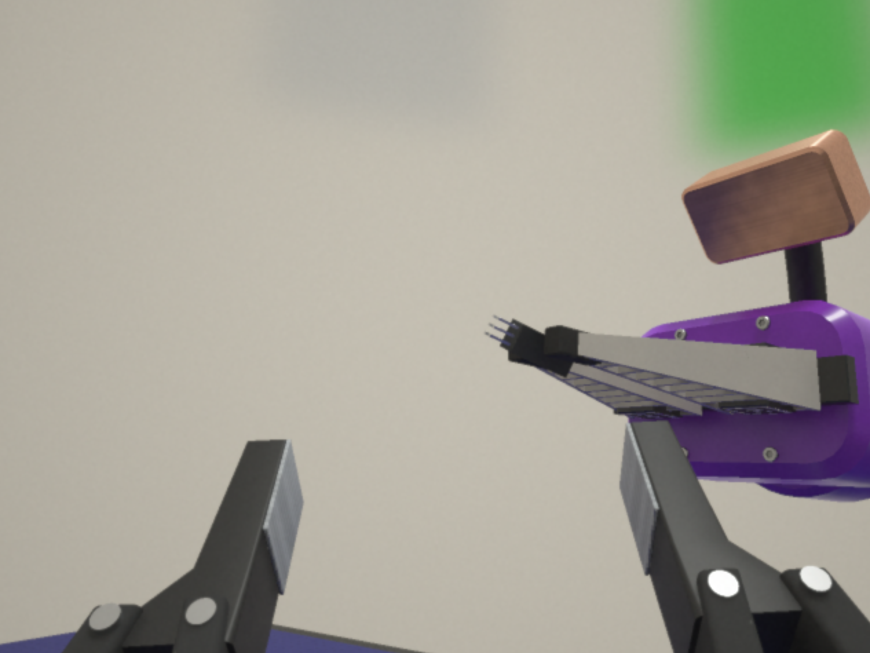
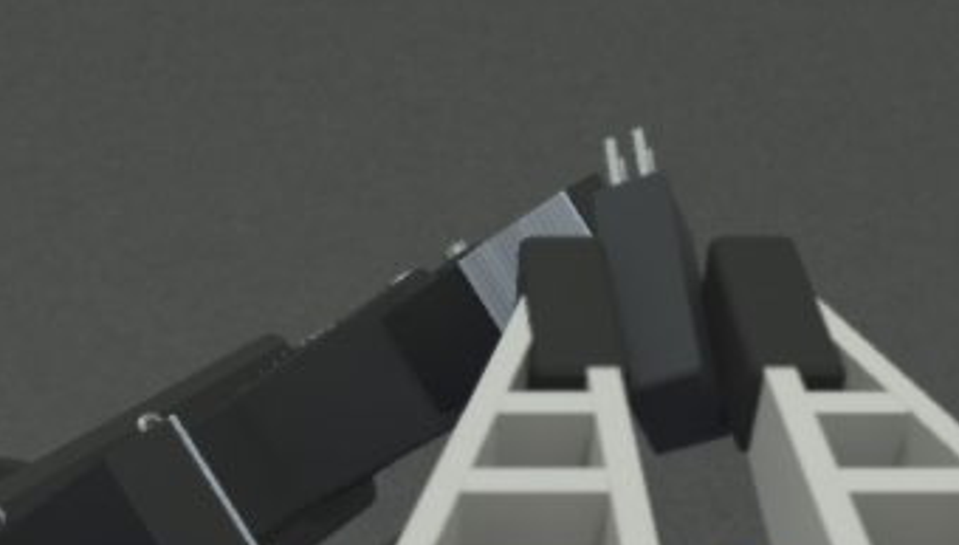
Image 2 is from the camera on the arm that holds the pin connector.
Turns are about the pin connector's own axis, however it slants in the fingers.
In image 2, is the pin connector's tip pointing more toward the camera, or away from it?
Away

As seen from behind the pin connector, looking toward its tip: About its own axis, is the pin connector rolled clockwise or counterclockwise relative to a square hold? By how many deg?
Counterclockwise, 25°
